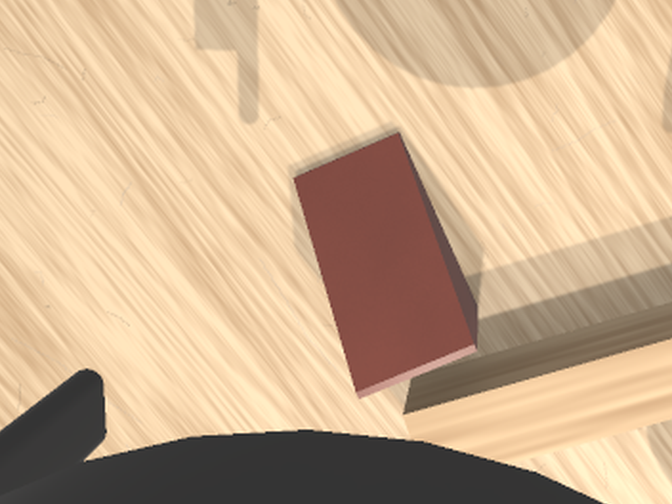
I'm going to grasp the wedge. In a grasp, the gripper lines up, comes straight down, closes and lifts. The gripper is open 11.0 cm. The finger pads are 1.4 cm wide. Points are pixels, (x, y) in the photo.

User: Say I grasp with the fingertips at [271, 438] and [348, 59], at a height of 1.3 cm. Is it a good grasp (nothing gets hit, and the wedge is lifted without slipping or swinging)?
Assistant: No
